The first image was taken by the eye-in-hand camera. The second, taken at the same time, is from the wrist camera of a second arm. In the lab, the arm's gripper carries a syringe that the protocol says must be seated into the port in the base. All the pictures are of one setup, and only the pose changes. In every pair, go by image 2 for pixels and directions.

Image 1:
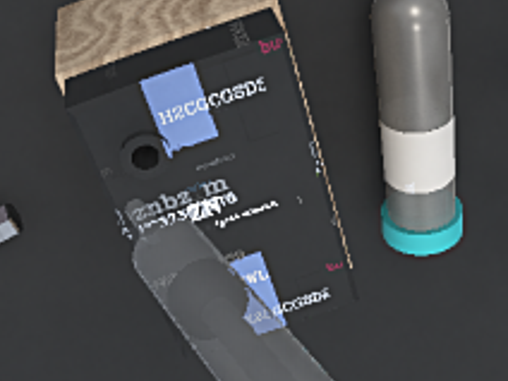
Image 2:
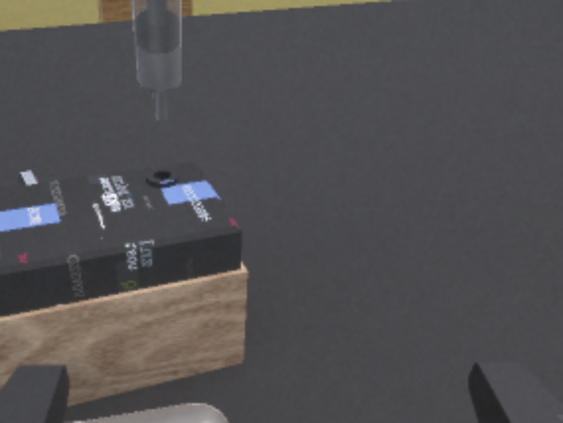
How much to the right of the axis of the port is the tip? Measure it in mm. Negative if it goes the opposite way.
+1

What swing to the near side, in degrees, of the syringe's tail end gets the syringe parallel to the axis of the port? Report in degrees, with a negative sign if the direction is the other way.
-18

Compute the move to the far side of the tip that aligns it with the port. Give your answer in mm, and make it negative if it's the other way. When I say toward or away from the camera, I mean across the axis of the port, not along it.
-3

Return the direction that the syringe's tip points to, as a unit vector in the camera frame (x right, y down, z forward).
[-0.06, 0.59, 0.80]

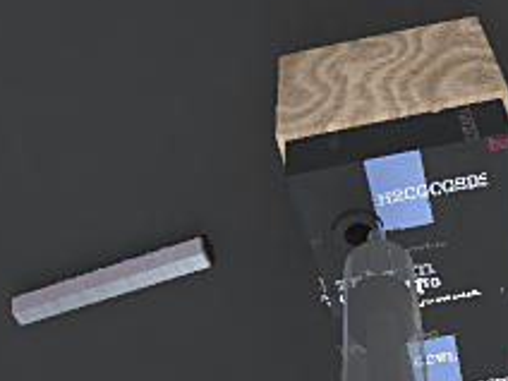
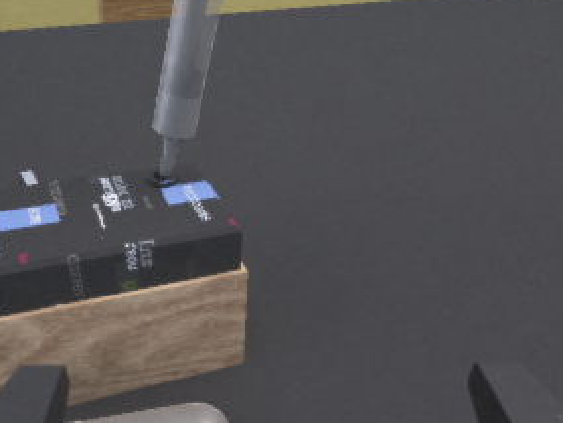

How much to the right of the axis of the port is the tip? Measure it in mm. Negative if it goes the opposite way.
+1

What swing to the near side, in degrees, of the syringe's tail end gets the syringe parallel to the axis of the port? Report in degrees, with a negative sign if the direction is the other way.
+3

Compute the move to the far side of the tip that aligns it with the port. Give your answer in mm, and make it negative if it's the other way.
+3

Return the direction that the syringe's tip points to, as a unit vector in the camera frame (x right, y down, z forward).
[-0.23, 0.83, 0.50]

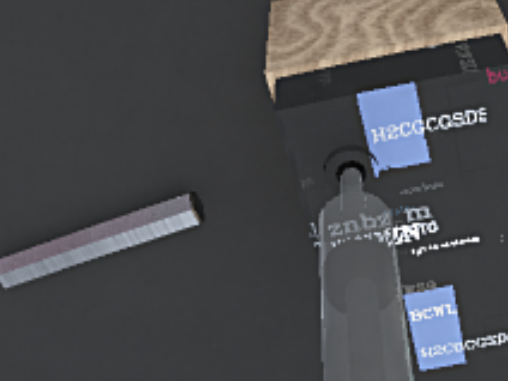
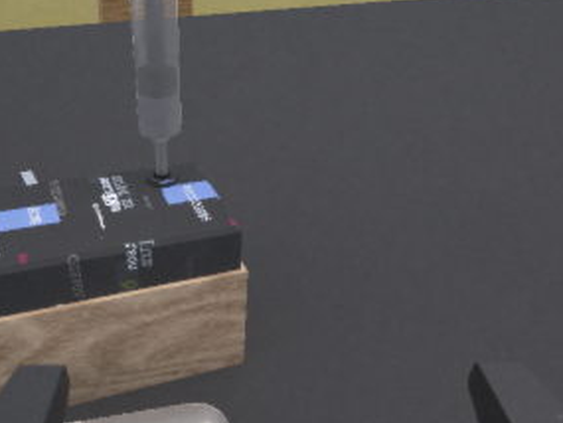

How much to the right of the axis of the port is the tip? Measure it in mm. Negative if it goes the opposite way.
0

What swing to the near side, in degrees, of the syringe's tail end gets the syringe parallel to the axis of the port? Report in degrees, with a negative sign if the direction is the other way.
0

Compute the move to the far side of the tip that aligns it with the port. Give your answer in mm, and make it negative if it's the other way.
0

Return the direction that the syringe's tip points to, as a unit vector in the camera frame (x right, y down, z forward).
[-0.03, 0.81, 0.58]
